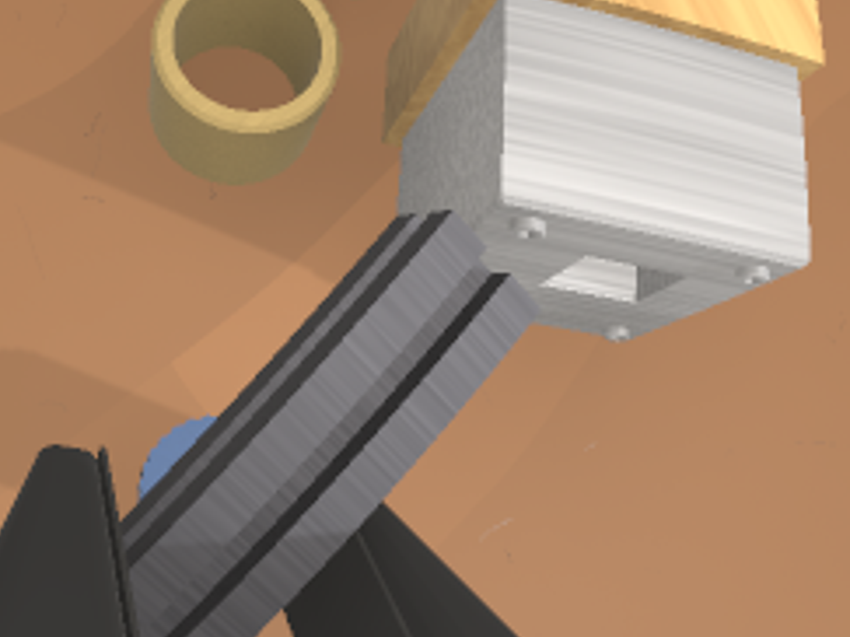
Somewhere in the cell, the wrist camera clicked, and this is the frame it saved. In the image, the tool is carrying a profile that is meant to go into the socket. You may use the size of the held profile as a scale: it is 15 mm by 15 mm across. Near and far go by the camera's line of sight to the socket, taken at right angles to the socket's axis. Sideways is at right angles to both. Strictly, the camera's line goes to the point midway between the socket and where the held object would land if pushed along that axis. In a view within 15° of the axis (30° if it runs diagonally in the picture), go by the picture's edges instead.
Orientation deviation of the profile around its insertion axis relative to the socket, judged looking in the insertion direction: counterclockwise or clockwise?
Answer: clockwise
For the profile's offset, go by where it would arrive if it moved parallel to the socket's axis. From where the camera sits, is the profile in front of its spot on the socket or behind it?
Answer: in front
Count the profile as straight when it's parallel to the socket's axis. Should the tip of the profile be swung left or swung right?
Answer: It should be swung left.
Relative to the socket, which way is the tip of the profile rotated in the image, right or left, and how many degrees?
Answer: Right, 33 degrees
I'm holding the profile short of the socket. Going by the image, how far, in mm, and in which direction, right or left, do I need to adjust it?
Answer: 18.5 mm, right
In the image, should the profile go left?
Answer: No
